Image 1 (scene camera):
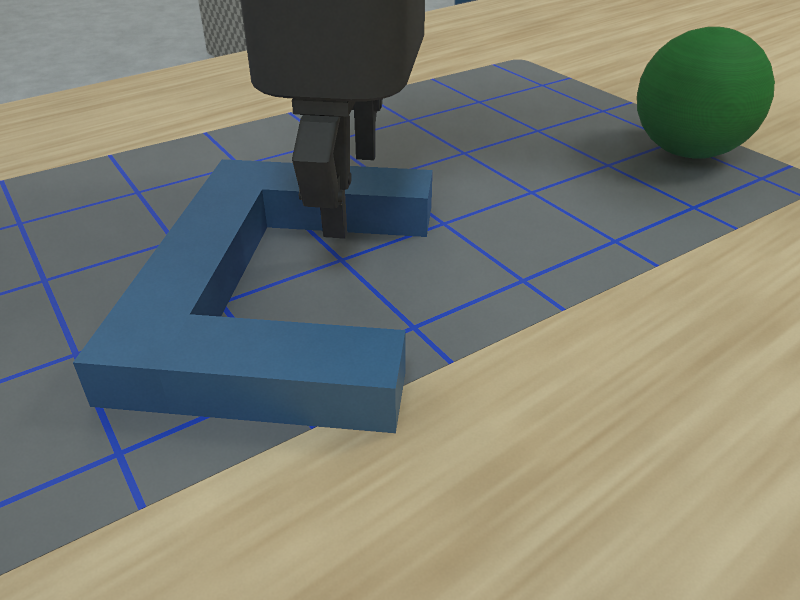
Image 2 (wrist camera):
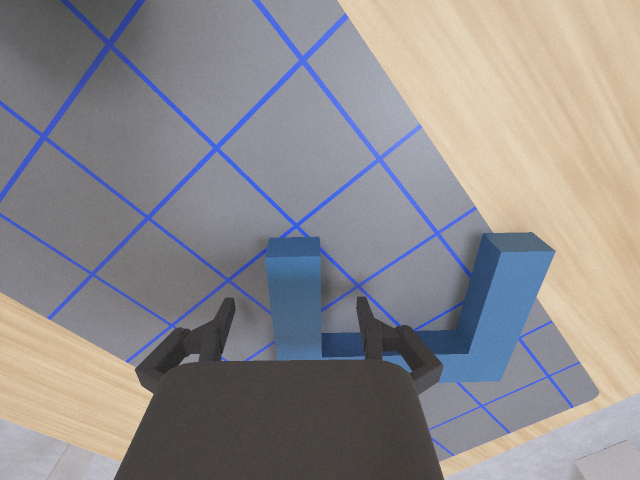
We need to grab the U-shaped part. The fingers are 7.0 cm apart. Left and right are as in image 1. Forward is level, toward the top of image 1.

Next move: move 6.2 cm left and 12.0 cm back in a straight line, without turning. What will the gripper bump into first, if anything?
The U-shaped part
